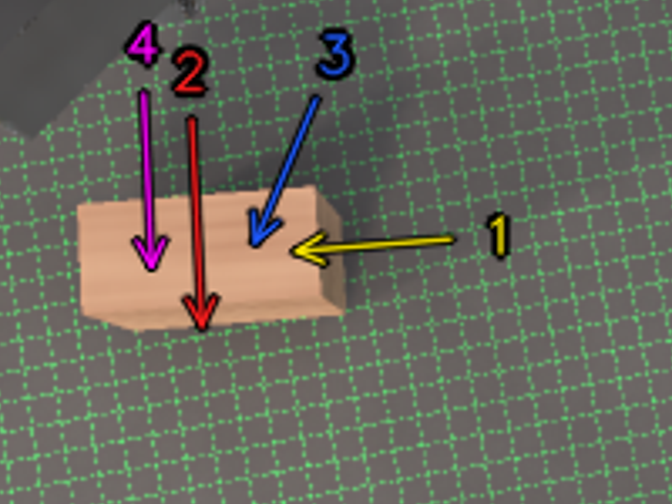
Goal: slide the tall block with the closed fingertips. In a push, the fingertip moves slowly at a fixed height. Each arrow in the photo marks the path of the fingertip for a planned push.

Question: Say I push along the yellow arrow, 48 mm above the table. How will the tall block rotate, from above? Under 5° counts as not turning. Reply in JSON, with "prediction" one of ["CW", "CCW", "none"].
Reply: {"prediction": "none"}
